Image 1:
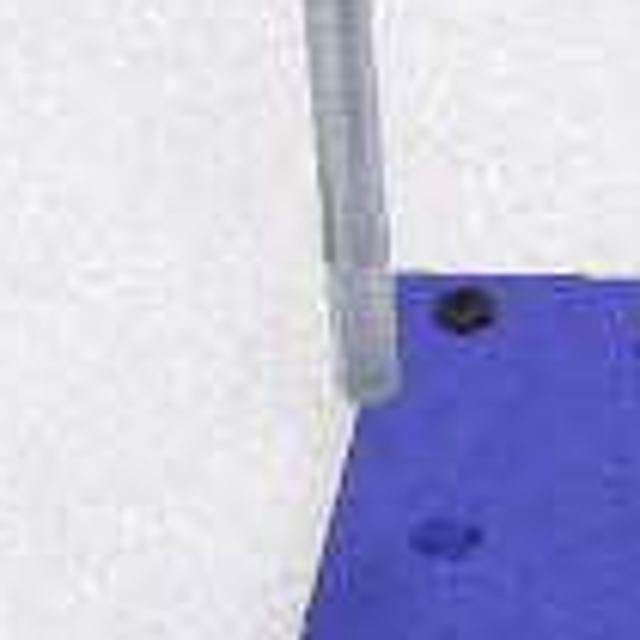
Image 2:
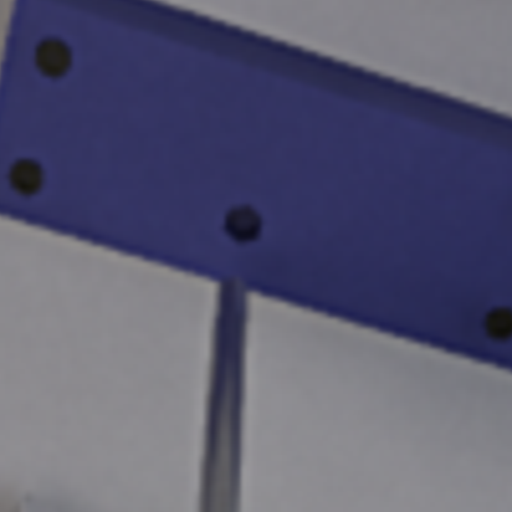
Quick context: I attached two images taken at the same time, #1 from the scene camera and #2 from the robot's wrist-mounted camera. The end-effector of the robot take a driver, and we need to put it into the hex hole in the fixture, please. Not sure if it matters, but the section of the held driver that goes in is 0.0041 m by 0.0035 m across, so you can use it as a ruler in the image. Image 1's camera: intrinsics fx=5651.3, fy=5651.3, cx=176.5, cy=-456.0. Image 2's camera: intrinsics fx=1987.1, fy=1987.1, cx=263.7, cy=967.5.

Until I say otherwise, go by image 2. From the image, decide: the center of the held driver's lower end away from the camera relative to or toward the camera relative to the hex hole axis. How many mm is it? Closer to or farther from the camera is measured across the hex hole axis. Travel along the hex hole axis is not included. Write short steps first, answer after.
Image 2: tip at (231, 292), hex hole at (243, 224)
Image 1: tip at (368, 392), hex hole at (445, 539)
Let g be the gap along the axis, d the offset away from image 2's camera, and s the offset to the right in image 2
s ≈ -0.9 mm
In image 2 it looks 7.4 mm out along the axis: 0.34 g + 0.94 d = 7.4
In image 1 it looks 9.1 mm out along the axis: 0.83 g - 0.03 d - 0.56 s = 9.1
Solving: g = 10.5 mm, d = 4.1 mm
So: Away, 4.1 mm

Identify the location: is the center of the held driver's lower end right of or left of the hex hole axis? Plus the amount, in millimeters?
Left, 0.9 mm

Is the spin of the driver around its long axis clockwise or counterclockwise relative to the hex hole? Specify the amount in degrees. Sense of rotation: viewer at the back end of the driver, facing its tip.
Can't tell exactly from this view: probably between 31 degrees clockwise and 4 degrees counterclockwise. A closer look or another angle would help.

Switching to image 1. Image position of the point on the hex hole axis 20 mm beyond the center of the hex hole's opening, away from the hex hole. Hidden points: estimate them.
(424, 260)

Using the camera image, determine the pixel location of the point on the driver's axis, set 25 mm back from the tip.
(339, 34)

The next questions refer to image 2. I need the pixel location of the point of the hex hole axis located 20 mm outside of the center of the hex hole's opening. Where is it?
(239, 290)

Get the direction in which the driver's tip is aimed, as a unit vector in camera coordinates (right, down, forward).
[0.01, -0.65, 0.76]

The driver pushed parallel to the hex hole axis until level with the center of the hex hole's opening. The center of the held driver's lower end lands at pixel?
(233, 257)

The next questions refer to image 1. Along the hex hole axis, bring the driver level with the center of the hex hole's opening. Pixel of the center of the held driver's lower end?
(379, 538)

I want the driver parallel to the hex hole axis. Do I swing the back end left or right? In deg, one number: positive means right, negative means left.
0
